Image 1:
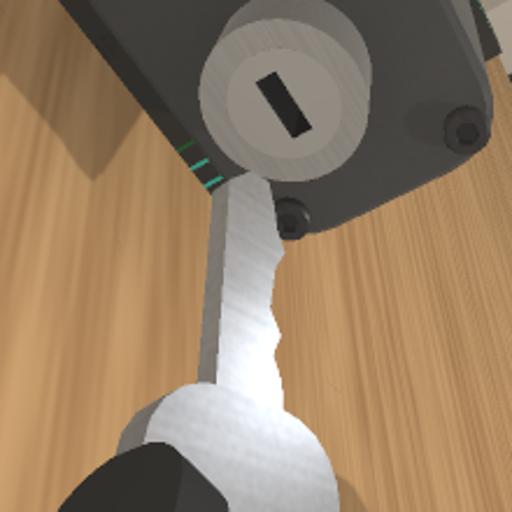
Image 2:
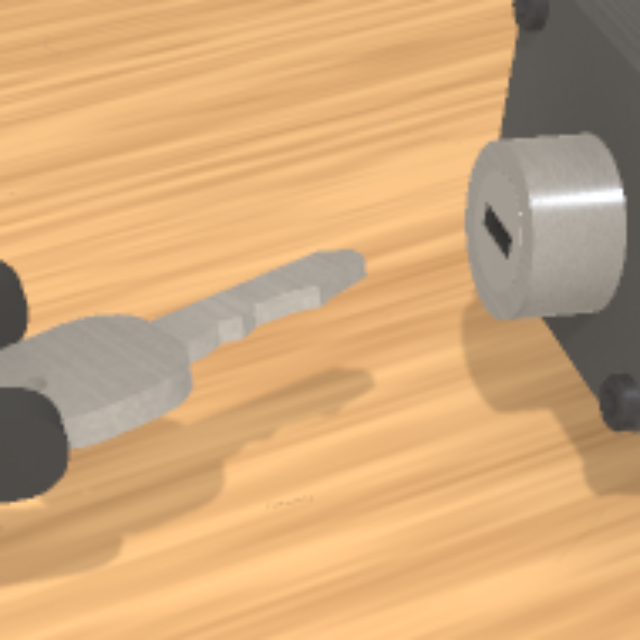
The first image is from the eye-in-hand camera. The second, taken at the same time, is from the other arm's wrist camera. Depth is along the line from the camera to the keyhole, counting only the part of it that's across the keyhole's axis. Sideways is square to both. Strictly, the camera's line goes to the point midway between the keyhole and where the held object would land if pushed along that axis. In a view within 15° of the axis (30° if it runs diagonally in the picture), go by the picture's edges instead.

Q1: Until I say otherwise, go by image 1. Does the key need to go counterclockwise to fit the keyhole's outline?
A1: No
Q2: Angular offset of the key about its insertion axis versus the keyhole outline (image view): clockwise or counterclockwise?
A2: counterclockwise
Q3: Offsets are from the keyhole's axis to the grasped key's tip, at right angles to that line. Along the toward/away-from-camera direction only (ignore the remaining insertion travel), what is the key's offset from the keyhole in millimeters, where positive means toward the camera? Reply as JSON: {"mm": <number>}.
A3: {"mm": -2.1}
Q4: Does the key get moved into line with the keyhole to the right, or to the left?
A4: right
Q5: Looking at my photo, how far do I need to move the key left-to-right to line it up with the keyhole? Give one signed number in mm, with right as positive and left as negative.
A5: +1.0 mm
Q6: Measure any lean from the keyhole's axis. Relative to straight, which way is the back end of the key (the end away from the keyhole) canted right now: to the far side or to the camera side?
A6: Far side
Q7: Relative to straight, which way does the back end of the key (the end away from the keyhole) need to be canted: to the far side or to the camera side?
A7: Camera side
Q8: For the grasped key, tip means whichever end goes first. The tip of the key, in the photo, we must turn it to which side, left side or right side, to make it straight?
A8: right
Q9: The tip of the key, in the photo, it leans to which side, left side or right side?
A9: left
